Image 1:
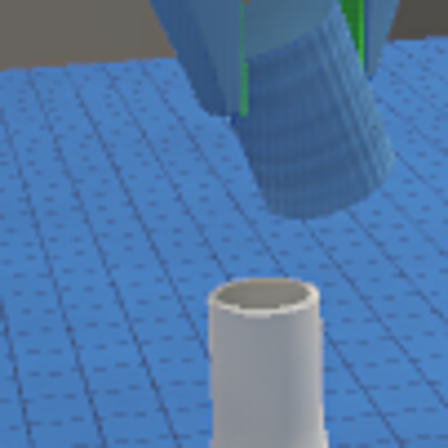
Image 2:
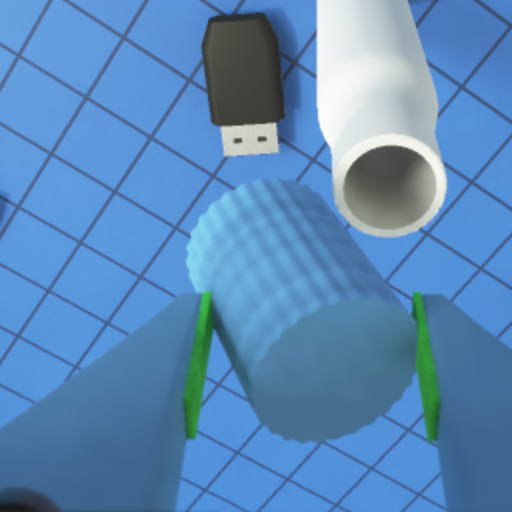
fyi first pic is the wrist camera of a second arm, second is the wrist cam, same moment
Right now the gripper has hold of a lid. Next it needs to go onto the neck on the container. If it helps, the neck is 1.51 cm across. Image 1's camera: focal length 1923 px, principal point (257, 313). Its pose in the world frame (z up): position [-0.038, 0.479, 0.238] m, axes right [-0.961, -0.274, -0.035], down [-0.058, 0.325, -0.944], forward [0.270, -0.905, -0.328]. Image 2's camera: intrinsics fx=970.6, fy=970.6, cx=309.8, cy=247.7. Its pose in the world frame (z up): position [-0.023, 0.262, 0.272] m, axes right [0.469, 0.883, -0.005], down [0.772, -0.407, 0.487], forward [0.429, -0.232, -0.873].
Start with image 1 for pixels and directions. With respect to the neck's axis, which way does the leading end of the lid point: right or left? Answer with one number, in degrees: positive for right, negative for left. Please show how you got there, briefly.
Leading end at (330, 180)
20 mm back along its center line: (280, 54)
If it were straight, that would be at (326, 36)
The difference has a component of 46.7 px left
At about 7.45 px/mm, that's 46.7 / 7.45 = 6.3 mm
Its back end leans asin(6.3 / 20) = 18° that way, so its leading end points right
Answer: 18

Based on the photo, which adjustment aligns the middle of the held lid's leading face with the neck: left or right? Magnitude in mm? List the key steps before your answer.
Leading end at (330, 180), neck at (263, 294)
Gap along the axis ≈ 11.6 mm
Pushed straight on, it lands at (332, 260)
Its miss has a component of 69.5 px right
Scale that way ≈ 7.29 px/mm
Offset = 69.5 / 7.29 = 9.5 mm
Answer: 9.5 mm left

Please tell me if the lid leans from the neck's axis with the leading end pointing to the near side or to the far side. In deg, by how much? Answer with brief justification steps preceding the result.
If it were straight, the lid would be seen about 75° from end-on
It's seen about 63° from end-on
Its back end leans 75 - 63 = 12° to the near side, so its leading end points to the far side
Answer: 12 degrees to the far side

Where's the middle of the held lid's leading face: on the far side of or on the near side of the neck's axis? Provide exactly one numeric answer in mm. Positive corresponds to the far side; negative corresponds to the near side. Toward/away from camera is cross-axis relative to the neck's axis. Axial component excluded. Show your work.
Image 1: leading end at (330, 180), neck at (263, 294)
Image 2: leading end at (261, 246), neck at (389, 188)
Let g be the gap along the axis, d the offset away from image 1's camera, and s the offset to the right in image 1
s ≈ 9.5 mm
In image 1 it looks 15.2 mm out along the axis: 0.95 g + 0.32 d - 0.01 s = 15.2
In image 2 it looks -16.6 mm across the axis (right is positive): -0.84 d - 0.55 s = -16.6
Solving: g = 11.5 mm, d = 13.5 mm
Answer: 13.5

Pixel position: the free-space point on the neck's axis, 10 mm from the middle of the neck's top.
(260, 221)

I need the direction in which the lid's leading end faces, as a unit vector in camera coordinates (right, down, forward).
[0.35, 0.80, 0.49]

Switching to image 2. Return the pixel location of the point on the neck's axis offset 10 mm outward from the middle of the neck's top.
(395, 223)

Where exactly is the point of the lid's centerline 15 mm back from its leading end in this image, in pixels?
(305, 317)

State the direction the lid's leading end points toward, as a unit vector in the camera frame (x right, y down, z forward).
[-0.36, -0.53, 0.77]

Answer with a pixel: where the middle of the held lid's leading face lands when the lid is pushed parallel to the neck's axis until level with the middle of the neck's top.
(265, 204)

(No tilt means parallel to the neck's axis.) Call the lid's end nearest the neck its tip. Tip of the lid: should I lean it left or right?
Right.

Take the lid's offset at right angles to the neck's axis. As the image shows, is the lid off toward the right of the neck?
No

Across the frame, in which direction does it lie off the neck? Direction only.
left
